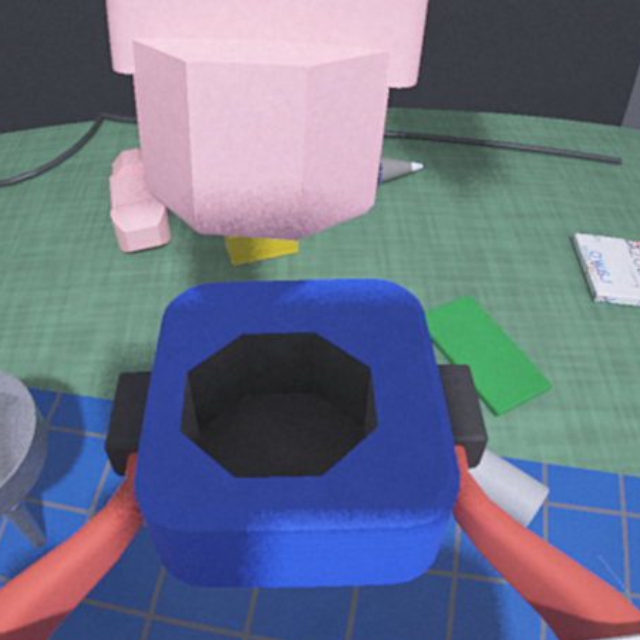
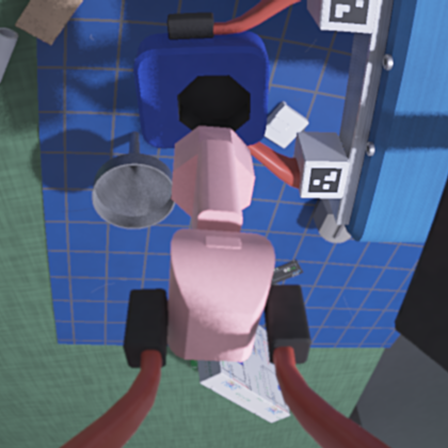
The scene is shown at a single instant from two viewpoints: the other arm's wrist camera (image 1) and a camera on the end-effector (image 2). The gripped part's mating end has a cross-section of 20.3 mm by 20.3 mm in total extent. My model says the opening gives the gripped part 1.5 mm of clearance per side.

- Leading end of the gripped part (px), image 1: [263, 180]
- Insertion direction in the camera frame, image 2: [0.01, -0.81, 0.59]
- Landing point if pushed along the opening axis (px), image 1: [275, 387]
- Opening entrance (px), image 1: [278, 397]
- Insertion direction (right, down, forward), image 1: [0.04, 0.63, 0.77]
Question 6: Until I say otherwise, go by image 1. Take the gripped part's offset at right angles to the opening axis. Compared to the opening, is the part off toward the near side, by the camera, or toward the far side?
Toward the far side, 1.7 mm.
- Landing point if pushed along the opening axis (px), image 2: [209, 108]
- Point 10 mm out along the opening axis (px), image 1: [275, 337]
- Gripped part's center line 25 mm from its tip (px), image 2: [213, 211]
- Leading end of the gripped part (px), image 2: [211, 157]
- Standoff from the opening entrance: 28.8 mm
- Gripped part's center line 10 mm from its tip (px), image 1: [265, 82]
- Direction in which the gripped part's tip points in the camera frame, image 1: [-0.02, 0.63, 0.78]
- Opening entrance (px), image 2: [214, 107]
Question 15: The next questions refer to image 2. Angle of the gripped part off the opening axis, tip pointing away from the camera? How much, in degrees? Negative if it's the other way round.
3.5
